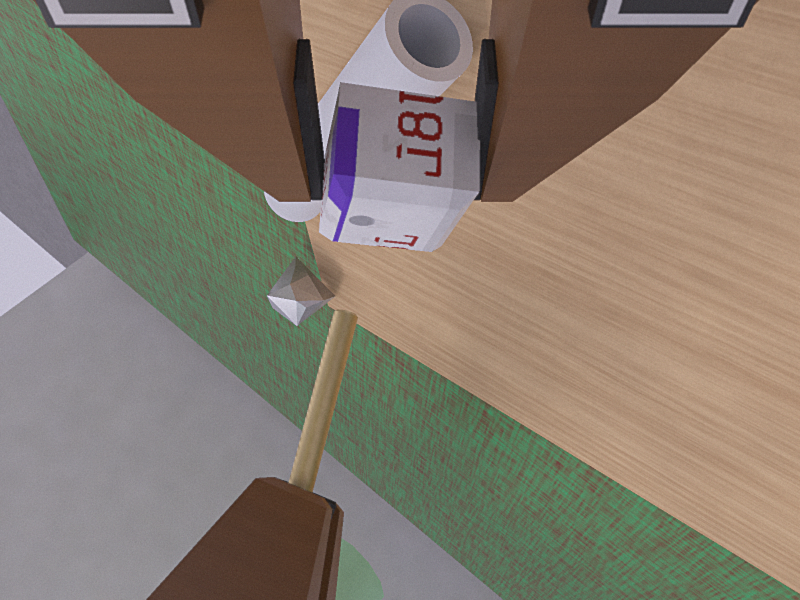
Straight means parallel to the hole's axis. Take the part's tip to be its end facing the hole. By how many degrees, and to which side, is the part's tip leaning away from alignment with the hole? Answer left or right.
11 degrees, right

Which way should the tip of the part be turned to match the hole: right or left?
Left

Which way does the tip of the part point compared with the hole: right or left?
Right

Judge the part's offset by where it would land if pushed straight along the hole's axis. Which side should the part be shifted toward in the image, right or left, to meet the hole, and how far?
Right, 1.6 mm

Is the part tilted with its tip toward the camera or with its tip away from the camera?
It's tilted 6° with its tip toward the camera.

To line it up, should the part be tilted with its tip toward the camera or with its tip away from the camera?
Tilt it 6° with its tip away from the camera.

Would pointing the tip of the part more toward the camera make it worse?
Yes
